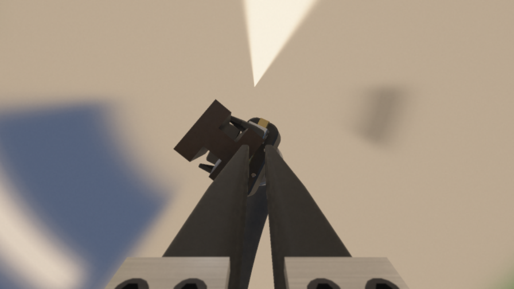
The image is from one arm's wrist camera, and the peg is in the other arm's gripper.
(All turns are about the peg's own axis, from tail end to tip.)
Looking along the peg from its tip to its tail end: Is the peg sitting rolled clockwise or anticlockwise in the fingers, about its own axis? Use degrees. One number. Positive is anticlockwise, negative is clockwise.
-13
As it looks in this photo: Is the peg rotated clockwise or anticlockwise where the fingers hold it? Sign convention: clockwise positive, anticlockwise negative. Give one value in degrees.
+13
